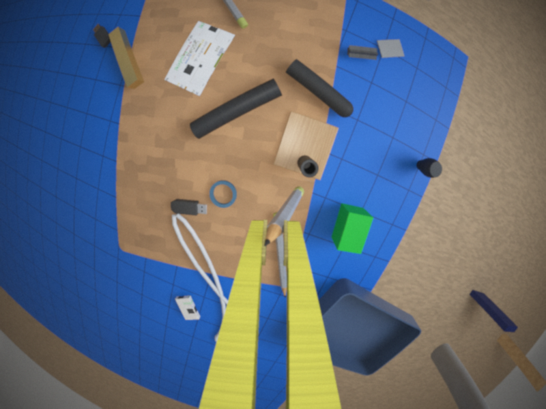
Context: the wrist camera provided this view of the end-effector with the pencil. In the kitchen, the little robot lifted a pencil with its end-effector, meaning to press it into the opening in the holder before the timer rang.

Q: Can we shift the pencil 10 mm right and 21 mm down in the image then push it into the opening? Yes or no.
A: No. That move goes the wrong way. Swing the pencil's rear end 11° right, pivoting on its leading end. Move the pencil 10 mm right and 21 mm up in the image. Then slide it straight in.
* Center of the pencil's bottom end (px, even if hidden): (299,191)
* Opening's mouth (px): (309,168)
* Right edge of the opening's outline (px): (315,168)
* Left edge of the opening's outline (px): (304,168)
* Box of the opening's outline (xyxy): [304, 163, 315, 174]
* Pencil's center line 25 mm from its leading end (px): (295,196)
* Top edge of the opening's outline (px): (309,163)
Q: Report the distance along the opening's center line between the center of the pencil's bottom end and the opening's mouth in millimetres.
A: Can't tell exactly when looking along the axis: probably 0 to 13 mm. A side view would settle it.
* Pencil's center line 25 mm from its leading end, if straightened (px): (301,197)
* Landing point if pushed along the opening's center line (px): (298,190)
